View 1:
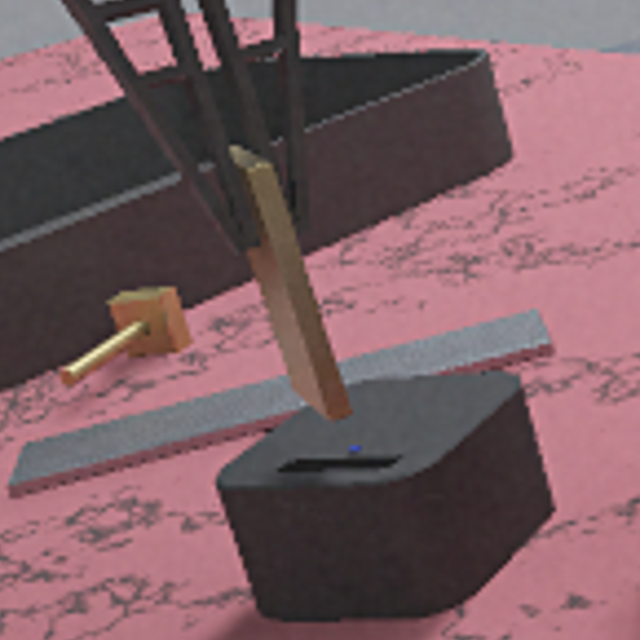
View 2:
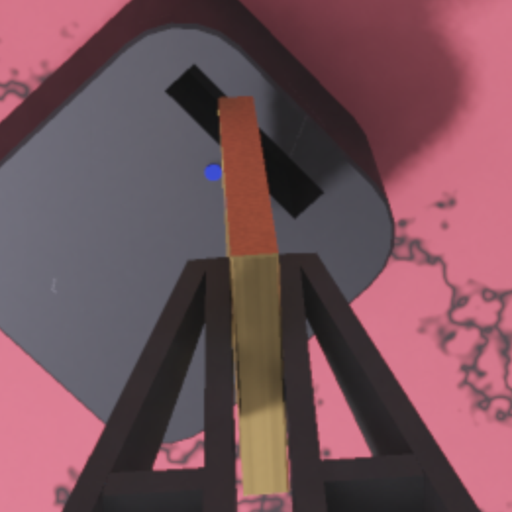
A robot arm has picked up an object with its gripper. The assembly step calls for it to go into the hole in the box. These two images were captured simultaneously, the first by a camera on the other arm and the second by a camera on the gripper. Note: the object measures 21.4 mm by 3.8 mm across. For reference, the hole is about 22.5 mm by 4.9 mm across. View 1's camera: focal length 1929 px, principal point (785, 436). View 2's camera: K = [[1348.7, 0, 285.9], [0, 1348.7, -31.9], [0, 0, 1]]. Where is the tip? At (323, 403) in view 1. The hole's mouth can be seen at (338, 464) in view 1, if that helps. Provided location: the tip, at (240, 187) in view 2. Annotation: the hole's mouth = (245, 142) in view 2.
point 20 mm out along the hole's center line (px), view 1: (302, 350)
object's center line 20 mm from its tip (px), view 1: (285, 288)
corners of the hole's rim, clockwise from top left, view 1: (273, 473), (289, 460), (404, 455), (388, 468)
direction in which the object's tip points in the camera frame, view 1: [0.21, 0.90, 0.38]
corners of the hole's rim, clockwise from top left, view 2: (164, 90), (194, 63), (324, 192), (294, 219)
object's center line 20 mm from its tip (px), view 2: (248, 264)
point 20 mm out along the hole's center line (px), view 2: (250, 208)
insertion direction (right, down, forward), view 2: [-0.06, -0.22, 0.97]
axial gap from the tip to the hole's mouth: 10.1 mm
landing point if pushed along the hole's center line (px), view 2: (238, 156)
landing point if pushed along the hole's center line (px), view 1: (340, 459)

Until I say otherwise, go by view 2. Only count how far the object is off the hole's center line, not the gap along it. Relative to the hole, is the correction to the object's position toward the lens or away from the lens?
Toward the lens

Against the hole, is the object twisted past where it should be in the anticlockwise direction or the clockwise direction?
clockwise

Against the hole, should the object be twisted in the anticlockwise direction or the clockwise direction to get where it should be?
anticlockwise

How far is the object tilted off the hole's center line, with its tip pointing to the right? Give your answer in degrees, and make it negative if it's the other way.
-1

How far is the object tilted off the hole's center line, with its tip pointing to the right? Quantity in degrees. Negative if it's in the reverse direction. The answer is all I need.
-1

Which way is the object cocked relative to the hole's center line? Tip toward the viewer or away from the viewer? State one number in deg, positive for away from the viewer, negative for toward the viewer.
0

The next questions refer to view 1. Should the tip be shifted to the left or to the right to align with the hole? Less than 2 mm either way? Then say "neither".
neither

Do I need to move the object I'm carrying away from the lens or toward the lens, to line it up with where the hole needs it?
I need to move it toward the lens.

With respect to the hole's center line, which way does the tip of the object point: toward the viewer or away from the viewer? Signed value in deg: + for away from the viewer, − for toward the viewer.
0
